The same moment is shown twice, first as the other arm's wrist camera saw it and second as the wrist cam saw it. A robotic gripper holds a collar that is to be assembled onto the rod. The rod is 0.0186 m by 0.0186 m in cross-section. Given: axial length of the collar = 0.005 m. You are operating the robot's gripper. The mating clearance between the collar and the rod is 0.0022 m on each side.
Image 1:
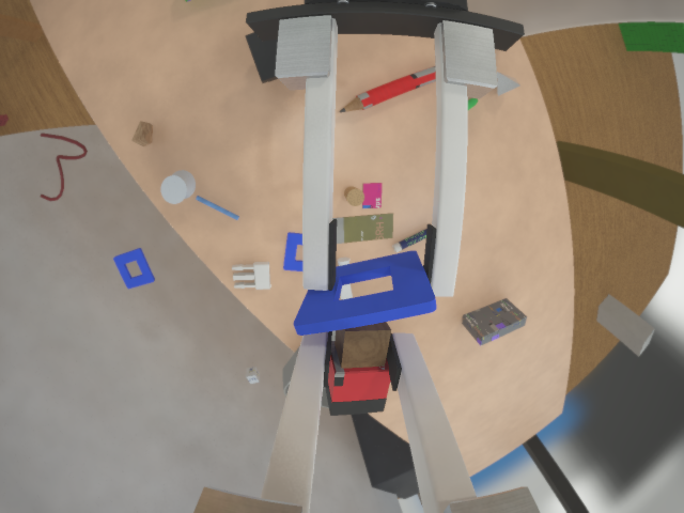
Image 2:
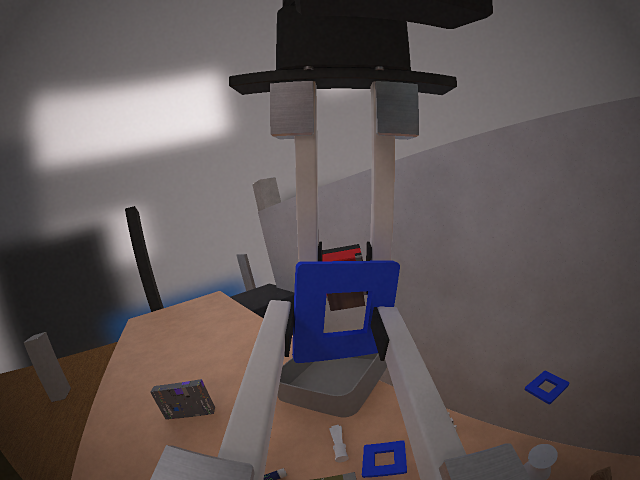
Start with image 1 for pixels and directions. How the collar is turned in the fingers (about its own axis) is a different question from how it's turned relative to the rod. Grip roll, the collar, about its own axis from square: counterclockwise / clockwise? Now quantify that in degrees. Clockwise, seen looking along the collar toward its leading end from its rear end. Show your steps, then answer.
Across its leading end, its midline runs from (309,302) to (426,279)
Square in the fingers, that would run from (309,302) to (426,280)
So it's rolled about 0°
Answer: 0°

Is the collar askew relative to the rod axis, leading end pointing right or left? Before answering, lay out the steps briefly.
Leading end at (366,292)
10 mm back along its center line: (360,270)
If it were straight, that would be at (369,269)
The difference has a component of 8.2 px left
At about 2.48 px/mm, that's 8.2 / 2.48 = 3.3 mm
Its rear end leans asin(3.3 / 10) = 19° that way, so its leading end points right
Answer: Right

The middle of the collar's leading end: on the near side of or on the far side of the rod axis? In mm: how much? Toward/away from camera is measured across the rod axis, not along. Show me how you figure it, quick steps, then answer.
Image 1: leading end at (366,292), rod at (363,319)
Image 2: leading end at (344,310), rod at (345,293)
Let g be the gap along the axis, d the offset away from image 1's camera, and s the offset to the right in image 1
s ≈ -0.2 mm
In image 1 it looks 11.3 mm out along the axis: 0.88 g + 0.47 d = 11.3
In image 2 it looks 8.7 mm out along the axis: 0.43 g + 0.89 d - 0.16 s = 8.7
Solving: g = 10.3 mm, d = 4.8 mm
Answer: 4.8 mm to the far side

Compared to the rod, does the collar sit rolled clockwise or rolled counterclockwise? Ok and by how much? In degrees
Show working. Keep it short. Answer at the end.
Across its leading end, its midline runs from (309,302) to (426,279)
Matched to the rod, that would run from (308,310) to (421,273)
So it's rolled about 15° clockwise
Answer: 15° clockwise

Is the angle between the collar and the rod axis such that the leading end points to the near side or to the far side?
Far side

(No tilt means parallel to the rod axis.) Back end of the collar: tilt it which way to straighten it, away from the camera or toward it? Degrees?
Away from the camera, 5°
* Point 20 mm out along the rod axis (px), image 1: (369,274)
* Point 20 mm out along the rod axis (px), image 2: (346,311)
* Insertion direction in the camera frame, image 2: [0.06, -0.24, 0.97]
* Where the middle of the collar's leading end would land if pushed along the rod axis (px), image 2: (344,301)
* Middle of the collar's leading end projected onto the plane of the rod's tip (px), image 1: (363,313)
